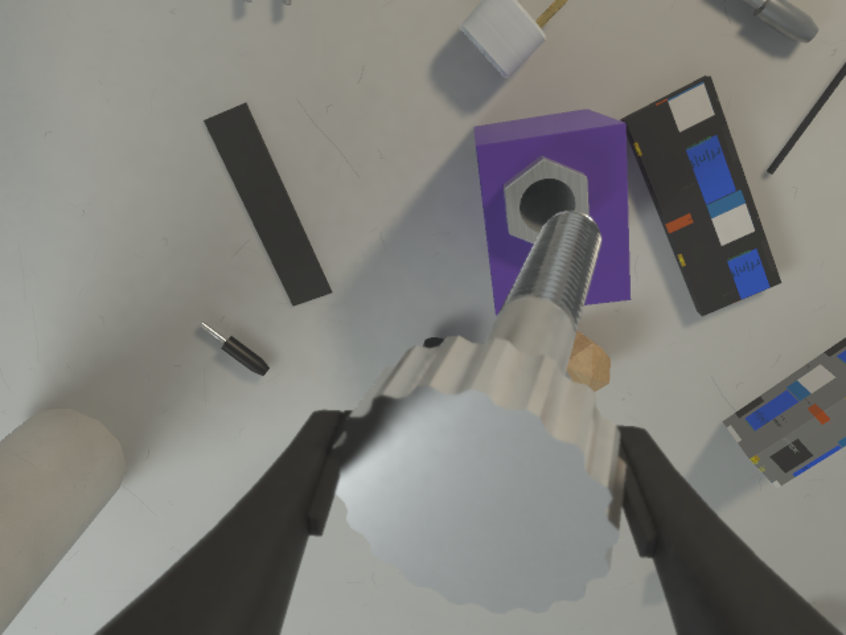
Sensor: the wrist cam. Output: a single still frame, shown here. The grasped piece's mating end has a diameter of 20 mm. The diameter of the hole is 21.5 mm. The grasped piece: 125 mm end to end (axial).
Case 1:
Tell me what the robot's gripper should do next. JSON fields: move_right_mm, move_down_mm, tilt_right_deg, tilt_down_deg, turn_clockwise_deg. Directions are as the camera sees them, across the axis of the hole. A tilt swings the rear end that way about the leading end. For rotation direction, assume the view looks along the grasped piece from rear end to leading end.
{"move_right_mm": -2.9, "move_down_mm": -1.9, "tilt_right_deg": 16, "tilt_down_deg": -6, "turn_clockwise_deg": 0}
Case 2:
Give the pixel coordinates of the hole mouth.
[547, 206]
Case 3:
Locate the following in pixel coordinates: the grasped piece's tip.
[570, 238]
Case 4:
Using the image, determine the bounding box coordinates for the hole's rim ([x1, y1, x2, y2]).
[519, 178, 575, 233]
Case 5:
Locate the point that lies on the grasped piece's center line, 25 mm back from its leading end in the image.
[559, 268]
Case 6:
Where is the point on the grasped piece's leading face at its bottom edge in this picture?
[568, 263]
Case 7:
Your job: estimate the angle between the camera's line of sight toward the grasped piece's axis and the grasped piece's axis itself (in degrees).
22°
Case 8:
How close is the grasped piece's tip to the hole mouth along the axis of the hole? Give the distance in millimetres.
Can't tell exactly from nearly end-on: roughly 23 to 49 mm. A look from the side would help.
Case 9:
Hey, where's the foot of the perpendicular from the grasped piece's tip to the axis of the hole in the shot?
[562, 232]
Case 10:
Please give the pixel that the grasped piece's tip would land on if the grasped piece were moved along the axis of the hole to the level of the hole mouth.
[554, 211]
